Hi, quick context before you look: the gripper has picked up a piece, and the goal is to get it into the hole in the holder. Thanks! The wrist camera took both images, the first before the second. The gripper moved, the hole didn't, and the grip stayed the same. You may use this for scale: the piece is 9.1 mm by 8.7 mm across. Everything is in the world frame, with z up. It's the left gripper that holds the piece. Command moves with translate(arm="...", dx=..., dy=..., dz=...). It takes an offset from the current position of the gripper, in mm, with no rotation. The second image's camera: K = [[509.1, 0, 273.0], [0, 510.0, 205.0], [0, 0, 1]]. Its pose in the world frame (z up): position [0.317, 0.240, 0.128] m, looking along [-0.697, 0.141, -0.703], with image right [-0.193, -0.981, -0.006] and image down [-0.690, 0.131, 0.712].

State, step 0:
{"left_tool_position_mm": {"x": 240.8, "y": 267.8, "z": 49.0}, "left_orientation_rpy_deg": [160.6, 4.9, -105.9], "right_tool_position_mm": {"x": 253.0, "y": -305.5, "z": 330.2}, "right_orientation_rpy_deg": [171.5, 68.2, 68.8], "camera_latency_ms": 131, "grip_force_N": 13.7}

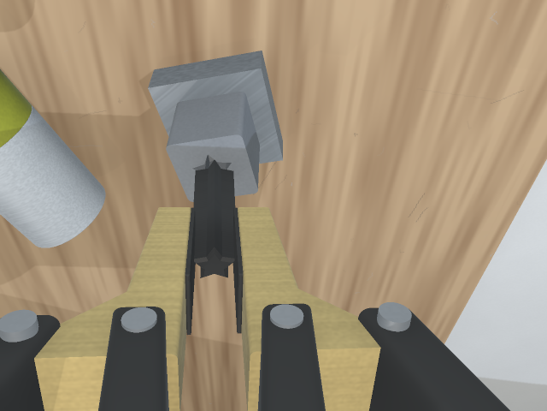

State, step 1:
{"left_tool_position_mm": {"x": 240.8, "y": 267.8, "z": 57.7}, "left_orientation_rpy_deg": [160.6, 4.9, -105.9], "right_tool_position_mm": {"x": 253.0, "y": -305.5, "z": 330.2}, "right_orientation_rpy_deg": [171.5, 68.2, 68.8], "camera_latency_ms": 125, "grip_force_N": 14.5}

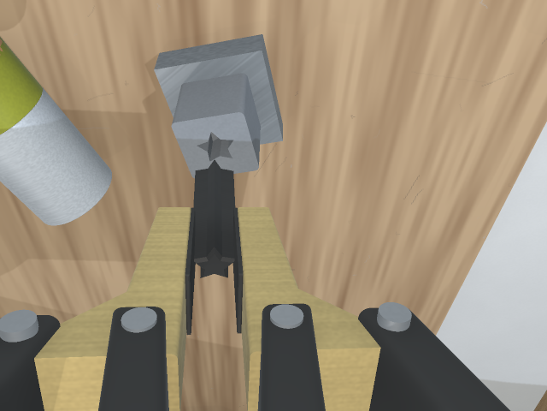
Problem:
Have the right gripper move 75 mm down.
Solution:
translate(arm="right", dx=0.0, dy=0.0, dz=-75.0)
